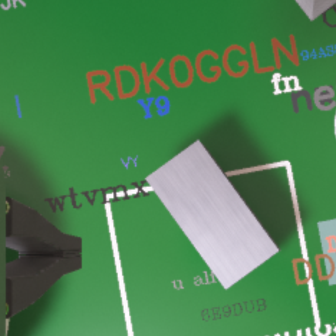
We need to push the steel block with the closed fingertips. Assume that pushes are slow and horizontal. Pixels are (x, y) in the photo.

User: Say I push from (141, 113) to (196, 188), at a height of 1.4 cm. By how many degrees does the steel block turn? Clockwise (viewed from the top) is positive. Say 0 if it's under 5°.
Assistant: 0
